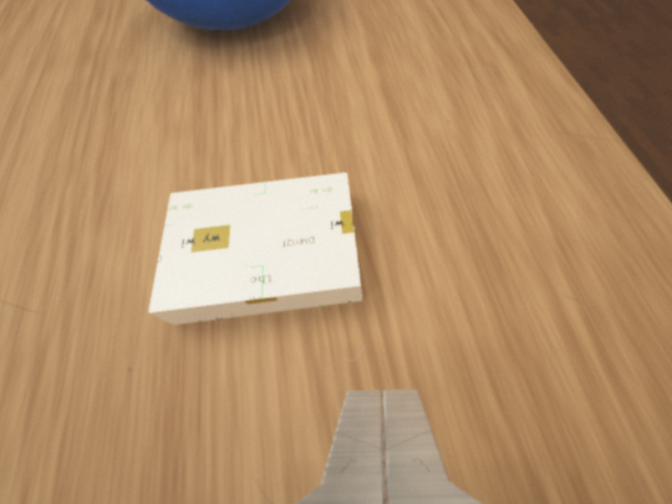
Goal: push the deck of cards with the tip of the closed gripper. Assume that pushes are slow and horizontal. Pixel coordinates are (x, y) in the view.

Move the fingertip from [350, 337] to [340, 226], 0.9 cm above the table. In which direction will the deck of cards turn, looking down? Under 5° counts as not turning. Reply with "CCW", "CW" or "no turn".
CCW
